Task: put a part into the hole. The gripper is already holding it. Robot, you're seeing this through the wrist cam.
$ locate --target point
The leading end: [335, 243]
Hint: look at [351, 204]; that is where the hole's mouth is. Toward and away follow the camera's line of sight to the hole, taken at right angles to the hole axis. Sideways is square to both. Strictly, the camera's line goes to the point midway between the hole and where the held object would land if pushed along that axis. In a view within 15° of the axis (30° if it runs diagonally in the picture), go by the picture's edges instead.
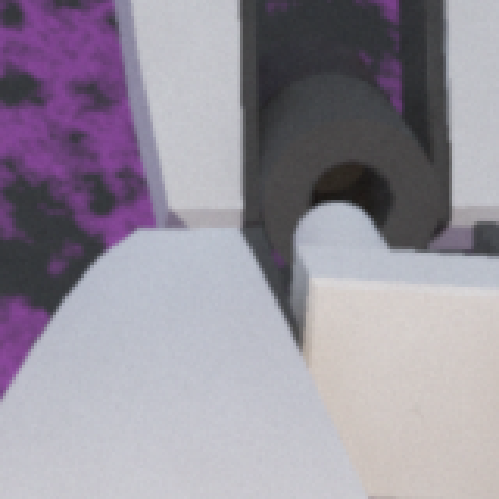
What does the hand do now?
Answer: Tilt the part's rear end 4° away from the viewer, pivoting on its leading end. Shift the part 2.8 mm to the right and 6.3 mm away from the viewer. Then push it straight in.
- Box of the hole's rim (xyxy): [309, 164, 392, 243]
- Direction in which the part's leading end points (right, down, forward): [0.02, -0.26, 0.97]
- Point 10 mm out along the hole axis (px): [363, 231]
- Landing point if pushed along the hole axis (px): [302, 161]
